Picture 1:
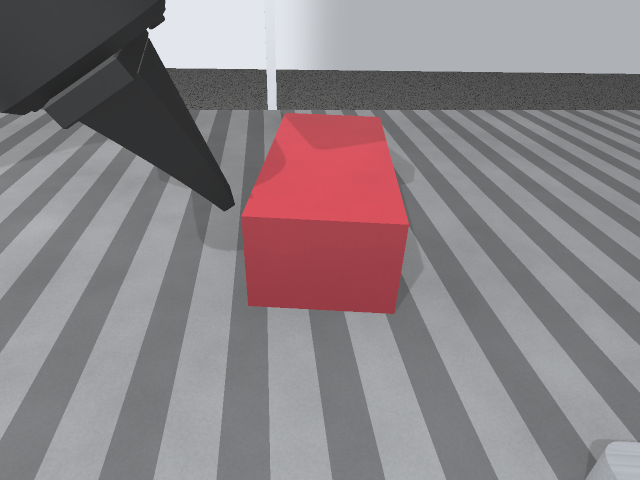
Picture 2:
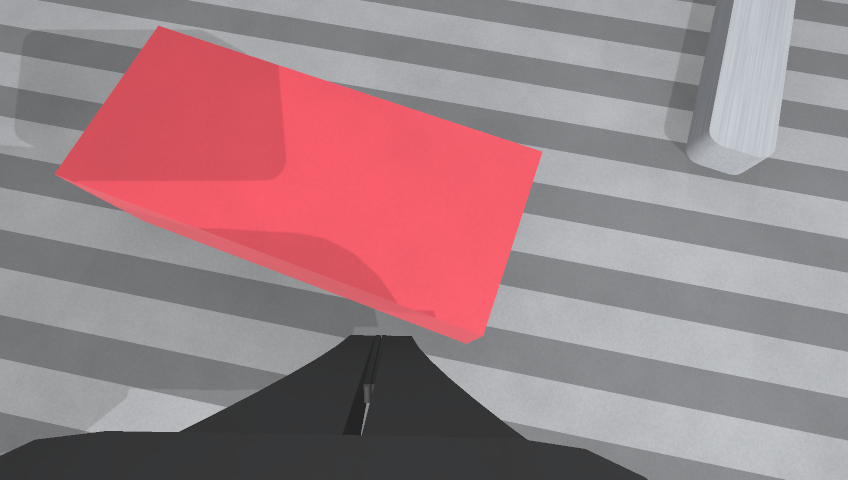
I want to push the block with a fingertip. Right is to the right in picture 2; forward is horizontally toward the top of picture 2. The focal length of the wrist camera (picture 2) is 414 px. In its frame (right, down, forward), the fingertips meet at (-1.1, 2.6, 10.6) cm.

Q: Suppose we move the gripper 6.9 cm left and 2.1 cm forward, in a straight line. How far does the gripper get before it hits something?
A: All the way

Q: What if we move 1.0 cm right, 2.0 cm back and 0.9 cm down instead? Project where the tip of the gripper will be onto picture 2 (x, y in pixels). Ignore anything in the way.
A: (418, 421)

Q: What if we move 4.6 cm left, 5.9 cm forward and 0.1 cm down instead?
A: (234, 139)

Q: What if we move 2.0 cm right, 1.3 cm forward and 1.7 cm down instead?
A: (454, 300)

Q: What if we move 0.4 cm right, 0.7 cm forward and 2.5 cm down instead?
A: (402, 324)

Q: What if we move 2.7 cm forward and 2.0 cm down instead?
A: (389, 259)
